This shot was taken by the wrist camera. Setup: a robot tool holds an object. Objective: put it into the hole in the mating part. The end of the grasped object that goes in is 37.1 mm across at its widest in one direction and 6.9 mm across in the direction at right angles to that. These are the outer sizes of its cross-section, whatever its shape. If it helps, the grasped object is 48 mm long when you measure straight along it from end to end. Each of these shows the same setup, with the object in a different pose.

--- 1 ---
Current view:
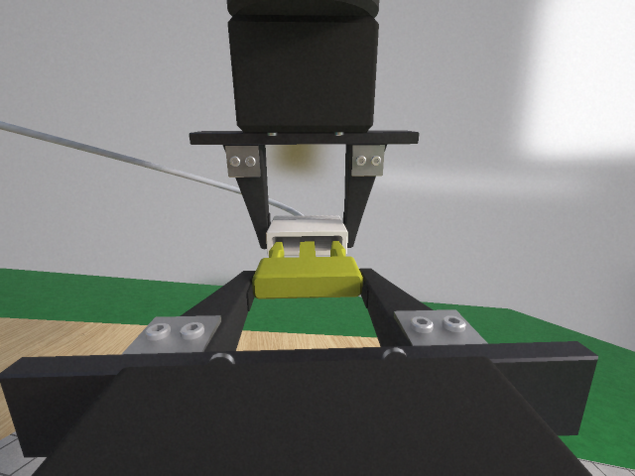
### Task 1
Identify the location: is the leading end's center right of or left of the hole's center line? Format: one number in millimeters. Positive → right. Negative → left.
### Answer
0

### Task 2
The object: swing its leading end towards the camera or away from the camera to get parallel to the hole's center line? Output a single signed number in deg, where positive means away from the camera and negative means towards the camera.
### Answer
0

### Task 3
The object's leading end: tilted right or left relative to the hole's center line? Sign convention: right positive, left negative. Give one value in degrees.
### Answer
0

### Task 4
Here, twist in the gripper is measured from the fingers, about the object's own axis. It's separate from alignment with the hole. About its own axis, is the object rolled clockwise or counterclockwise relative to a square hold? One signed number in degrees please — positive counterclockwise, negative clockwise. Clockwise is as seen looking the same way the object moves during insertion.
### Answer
0

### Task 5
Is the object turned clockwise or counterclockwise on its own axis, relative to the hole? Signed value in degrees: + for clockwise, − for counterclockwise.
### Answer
0

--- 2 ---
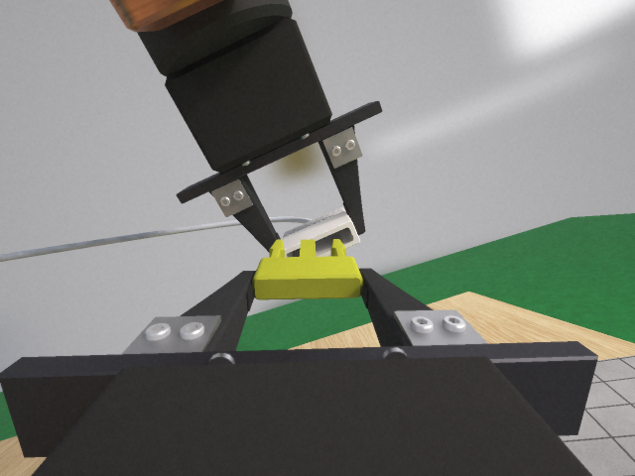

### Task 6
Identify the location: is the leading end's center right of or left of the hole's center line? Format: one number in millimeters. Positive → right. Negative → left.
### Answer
-6

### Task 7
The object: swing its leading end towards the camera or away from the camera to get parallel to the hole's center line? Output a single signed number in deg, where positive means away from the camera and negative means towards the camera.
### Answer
2

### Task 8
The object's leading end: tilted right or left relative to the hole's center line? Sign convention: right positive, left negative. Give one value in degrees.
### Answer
1

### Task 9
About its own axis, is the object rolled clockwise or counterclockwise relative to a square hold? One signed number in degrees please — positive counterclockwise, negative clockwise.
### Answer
0

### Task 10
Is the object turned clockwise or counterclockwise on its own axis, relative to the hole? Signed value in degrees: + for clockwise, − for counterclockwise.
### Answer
24

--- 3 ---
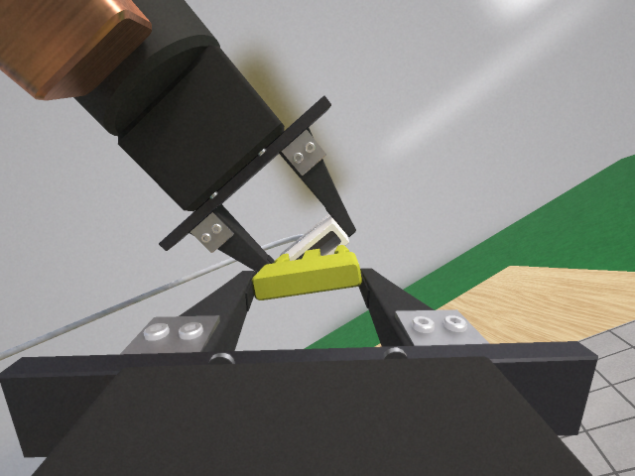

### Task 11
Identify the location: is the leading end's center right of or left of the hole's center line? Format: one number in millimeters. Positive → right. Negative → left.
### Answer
2

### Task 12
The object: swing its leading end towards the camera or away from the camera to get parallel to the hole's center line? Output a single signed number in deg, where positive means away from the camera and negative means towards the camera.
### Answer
-4

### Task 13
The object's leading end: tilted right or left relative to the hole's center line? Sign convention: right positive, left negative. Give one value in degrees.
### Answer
2

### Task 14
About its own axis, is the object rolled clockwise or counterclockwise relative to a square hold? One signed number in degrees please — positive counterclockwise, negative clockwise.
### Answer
9

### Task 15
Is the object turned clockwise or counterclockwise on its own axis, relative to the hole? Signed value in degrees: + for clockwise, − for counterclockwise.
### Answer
30

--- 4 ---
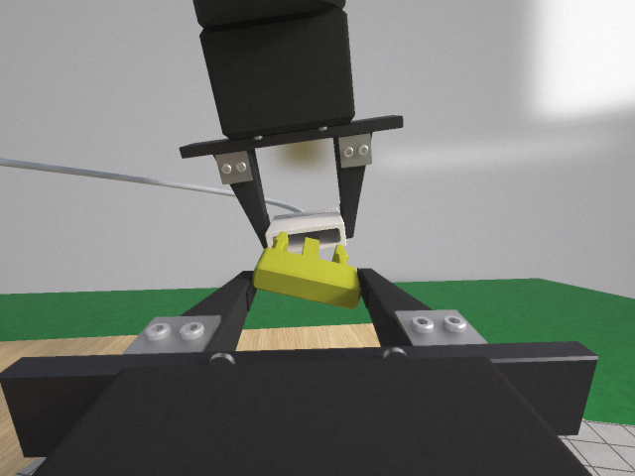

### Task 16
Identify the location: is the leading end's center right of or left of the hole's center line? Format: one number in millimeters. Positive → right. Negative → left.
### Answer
3

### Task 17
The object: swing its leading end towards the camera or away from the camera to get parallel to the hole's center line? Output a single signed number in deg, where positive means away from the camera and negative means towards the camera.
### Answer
2

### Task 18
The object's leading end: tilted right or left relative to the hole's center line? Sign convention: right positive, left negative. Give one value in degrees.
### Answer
2

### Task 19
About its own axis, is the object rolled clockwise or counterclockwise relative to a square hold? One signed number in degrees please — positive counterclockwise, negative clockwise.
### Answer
-14

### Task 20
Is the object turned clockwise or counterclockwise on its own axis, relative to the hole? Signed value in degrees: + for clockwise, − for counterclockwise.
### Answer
21

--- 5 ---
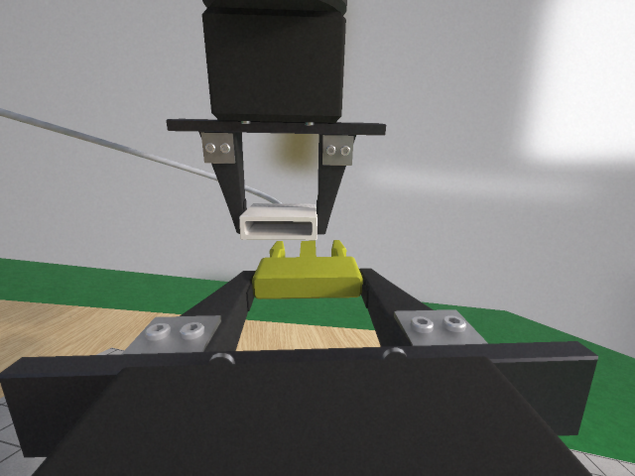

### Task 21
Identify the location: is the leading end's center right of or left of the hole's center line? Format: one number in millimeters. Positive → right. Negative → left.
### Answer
18

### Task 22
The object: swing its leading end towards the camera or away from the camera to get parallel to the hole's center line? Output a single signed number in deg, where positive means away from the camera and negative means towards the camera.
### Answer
1

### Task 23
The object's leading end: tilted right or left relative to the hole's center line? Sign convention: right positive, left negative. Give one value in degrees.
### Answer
0

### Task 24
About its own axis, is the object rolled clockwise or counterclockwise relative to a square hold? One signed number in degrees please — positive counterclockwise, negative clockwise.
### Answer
0

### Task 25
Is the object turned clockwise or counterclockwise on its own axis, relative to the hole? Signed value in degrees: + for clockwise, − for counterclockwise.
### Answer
-1

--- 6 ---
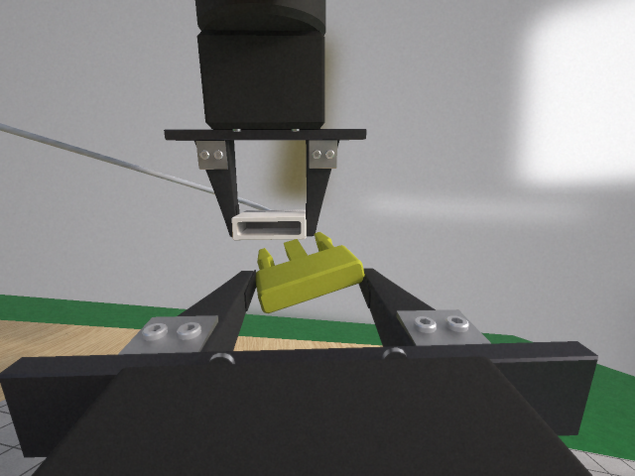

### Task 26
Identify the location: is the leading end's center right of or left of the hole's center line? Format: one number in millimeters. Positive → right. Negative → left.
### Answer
15

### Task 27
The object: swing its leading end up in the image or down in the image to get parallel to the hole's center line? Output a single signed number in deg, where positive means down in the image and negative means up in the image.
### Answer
7

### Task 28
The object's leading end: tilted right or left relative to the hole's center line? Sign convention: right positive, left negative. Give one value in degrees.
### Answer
-13

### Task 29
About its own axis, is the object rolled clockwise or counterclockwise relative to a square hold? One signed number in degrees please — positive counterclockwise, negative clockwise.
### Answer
12

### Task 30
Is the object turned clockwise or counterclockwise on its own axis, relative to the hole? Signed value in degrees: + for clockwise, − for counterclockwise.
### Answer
-13

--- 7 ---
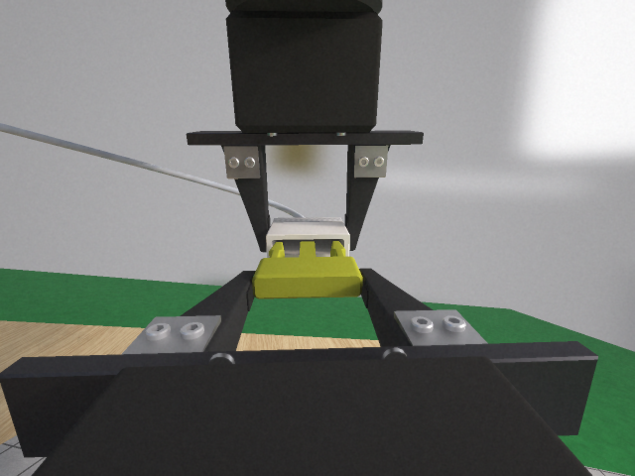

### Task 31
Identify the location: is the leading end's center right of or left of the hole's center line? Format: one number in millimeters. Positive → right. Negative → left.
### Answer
0

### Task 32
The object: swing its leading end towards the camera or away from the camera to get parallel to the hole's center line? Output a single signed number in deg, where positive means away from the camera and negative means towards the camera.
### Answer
0

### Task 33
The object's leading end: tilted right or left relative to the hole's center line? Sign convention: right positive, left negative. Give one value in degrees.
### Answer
0

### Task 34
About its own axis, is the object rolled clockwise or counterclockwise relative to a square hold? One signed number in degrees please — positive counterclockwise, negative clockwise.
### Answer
0

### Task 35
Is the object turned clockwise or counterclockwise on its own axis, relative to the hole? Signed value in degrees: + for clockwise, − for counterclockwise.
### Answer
0

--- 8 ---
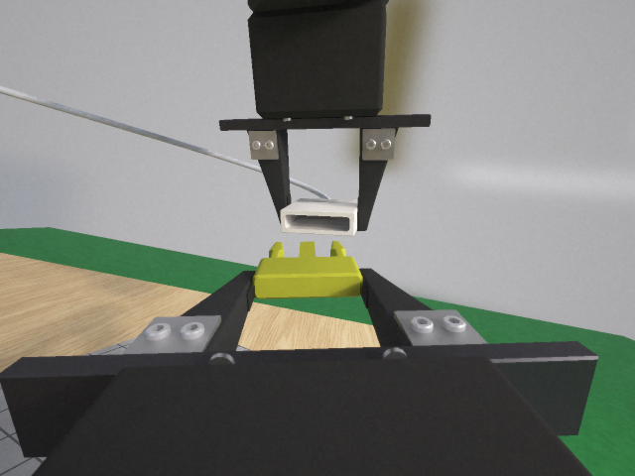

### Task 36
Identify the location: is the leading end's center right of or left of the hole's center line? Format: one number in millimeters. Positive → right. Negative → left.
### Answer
0

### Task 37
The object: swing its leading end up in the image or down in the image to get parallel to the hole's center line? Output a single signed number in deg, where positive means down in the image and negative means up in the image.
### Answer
-1

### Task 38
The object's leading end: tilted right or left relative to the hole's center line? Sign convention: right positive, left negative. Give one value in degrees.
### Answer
-15

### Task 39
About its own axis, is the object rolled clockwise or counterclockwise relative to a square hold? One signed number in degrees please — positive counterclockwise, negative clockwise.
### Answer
0

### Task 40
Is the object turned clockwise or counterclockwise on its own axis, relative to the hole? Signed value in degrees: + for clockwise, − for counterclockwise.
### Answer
0
